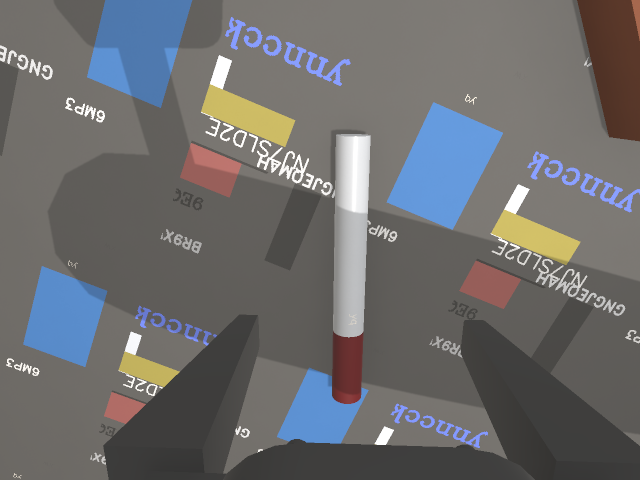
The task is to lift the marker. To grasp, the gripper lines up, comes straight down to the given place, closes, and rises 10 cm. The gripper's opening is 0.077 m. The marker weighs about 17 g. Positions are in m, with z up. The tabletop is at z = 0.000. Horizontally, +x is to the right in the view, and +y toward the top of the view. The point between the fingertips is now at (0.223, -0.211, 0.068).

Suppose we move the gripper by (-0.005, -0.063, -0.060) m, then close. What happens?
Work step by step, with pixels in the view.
Open fingertips: (273, 380) and (413, 384)
Their height above the table: 0.008 m
Way in: clear.
The fingers overlap it by 0.008 m from their tips.
Width at the pads: 0.015 m
Once gripped, the pads press on it head-on.
Weight: about 17 g
Center of mass: (349, 277), 0.062 m horizontally from the middle of where it's gripped
The pads can hold that.
Answer: It's held firmly, and lifts cleanly.

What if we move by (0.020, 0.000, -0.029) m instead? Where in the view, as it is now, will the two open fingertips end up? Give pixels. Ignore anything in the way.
(315, 299) and (490, 303)

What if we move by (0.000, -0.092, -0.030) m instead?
(276, 464) and (429, 469)

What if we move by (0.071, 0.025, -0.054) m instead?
(423, 231) and (589, 234)

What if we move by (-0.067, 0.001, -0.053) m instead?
(142, 275) and (296, 279)

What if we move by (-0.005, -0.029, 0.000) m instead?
(250, 395) and (443, 401)

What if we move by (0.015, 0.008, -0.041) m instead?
(304, 273) and (472, 276)

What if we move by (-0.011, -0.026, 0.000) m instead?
(235, 387) and (429, 393)

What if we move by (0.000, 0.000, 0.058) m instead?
(222, 438) and (521, 448)
